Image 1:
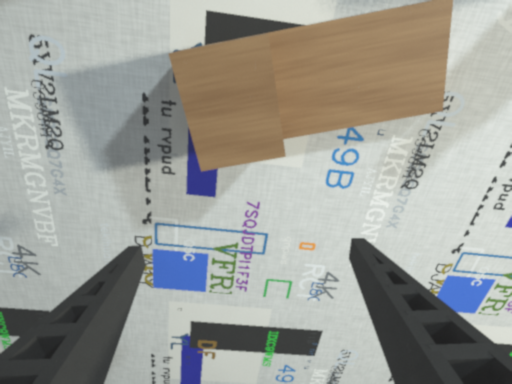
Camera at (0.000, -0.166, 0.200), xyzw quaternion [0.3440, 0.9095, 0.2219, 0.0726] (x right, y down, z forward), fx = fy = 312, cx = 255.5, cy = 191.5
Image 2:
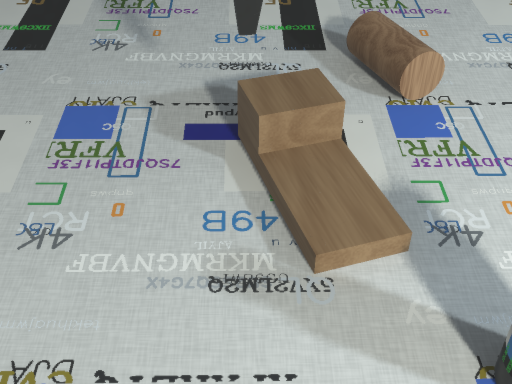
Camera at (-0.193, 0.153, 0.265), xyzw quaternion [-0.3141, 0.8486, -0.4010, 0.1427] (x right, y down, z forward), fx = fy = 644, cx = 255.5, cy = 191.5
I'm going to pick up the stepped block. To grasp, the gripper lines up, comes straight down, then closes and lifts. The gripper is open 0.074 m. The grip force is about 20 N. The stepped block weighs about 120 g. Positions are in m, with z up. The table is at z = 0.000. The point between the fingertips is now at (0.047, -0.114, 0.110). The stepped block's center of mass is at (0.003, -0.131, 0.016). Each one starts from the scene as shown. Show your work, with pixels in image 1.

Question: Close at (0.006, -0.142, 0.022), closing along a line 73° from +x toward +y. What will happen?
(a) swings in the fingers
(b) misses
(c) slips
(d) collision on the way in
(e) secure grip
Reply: Open fingertips: (241, 5) and (295, 138)
Their height above the table: 0.022 m
Way in: clear.
The fingers overlap it by 0.022 m from their tips.
They meet a corner or a slope.
That's too steep for friction to hold.
Answer: c

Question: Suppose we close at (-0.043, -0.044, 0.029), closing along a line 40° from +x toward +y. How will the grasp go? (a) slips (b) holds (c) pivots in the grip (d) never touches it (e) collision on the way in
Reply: Open fingertips: (417, 207) and (471, 88)
Their height above the table: 0.029 m
Way in: clear.
Between the pads: nothing. They close 0.014 m short of it.
Answer: d
